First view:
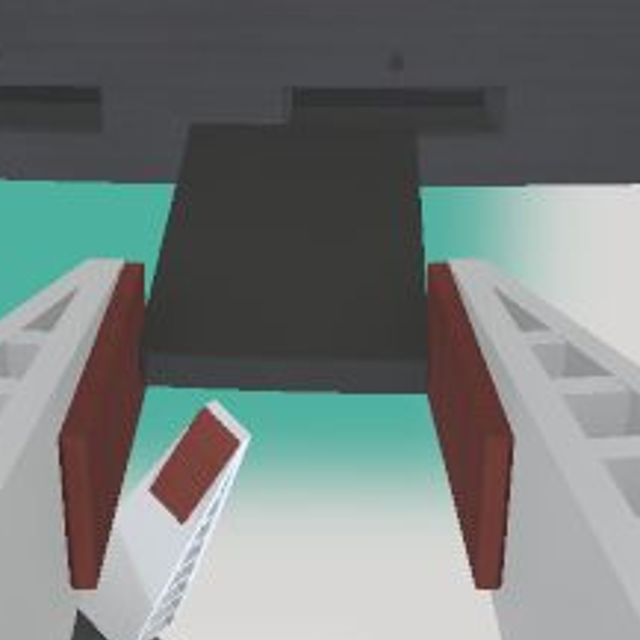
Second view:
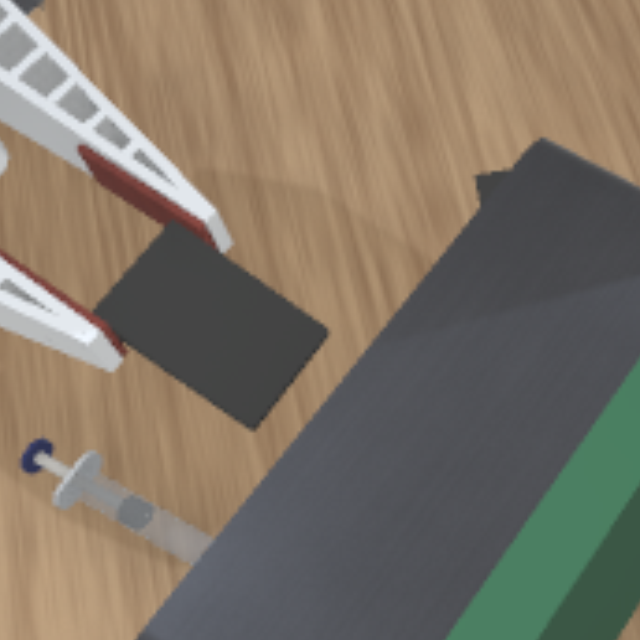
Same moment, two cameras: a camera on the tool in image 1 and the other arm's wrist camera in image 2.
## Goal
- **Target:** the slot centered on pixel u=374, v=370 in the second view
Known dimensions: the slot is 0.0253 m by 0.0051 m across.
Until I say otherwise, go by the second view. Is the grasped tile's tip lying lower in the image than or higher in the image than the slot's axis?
Lower

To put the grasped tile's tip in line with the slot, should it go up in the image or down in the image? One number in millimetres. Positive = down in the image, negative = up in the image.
-10

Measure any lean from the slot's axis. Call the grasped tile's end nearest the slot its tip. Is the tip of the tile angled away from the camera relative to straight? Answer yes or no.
yes

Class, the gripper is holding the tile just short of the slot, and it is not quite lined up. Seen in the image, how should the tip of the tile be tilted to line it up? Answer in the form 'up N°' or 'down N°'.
up 3°

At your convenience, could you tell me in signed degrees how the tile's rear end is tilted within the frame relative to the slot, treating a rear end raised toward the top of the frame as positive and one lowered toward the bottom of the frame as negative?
+3°

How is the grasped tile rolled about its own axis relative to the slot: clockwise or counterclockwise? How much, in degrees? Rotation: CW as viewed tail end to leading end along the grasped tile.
0°

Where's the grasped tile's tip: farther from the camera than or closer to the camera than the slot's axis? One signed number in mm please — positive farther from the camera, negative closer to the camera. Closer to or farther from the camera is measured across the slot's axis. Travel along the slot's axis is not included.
-3

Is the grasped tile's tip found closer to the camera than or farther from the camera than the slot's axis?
Closer
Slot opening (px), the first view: [395, 112]
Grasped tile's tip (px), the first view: [303, 139]
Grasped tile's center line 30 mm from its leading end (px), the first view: [287, 323]
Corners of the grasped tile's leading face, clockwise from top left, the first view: [191, 121], [416, 125], [414, 157], [193, 153]
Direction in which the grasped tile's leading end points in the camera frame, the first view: [0.06, -0.44, 0.90]
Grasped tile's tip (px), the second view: [292, 380]
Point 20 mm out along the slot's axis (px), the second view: [293, 321]
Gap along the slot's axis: 12 mm
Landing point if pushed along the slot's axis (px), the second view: [341, 411]
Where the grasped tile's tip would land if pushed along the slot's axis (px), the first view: [305, 115]

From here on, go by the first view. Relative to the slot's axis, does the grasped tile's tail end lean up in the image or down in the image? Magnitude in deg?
Down, 18°

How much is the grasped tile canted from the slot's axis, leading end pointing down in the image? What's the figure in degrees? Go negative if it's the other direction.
-18
